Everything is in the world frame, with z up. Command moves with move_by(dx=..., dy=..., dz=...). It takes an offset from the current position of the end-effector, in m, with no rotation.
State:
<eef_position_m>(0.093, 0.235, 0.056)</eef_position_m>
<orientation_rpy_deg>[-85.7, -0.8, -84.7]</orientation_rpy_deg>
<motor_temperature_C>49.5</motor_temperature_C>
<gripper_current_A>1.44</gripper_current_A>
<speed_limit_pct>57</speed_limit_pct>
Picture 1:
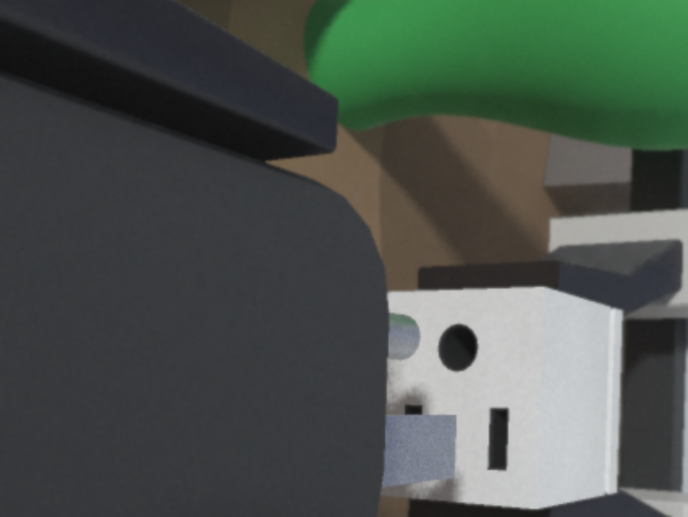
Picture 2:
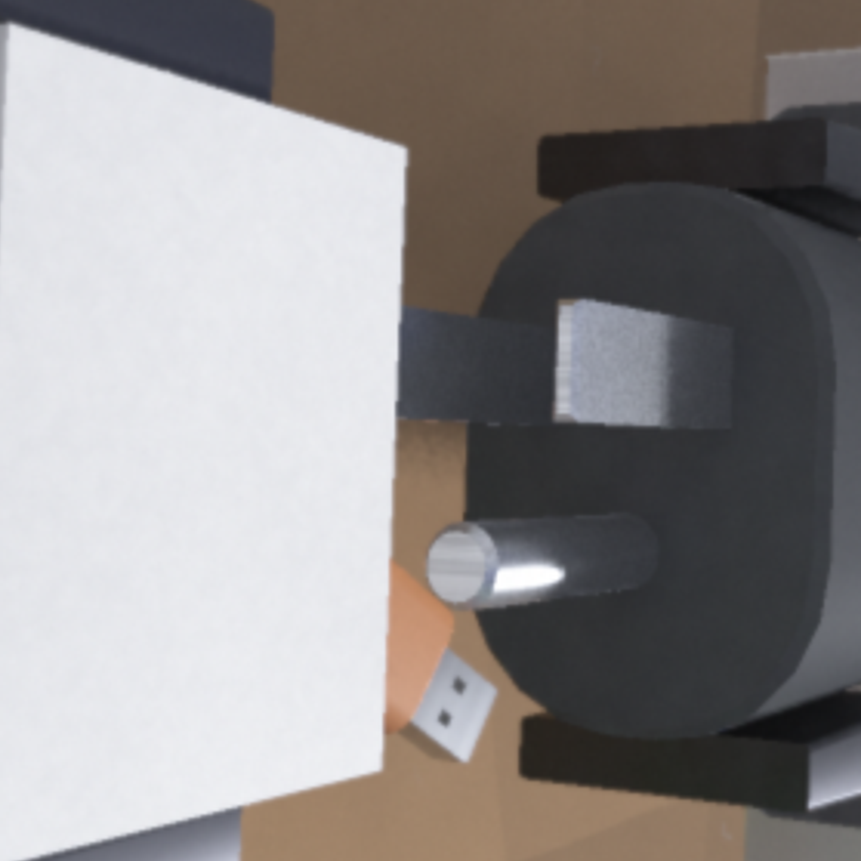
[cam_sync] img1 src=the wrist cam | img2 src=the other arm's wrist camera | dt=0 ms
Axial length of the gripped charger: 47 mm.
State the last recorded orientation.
[-85.7, -0.8, -84.7]
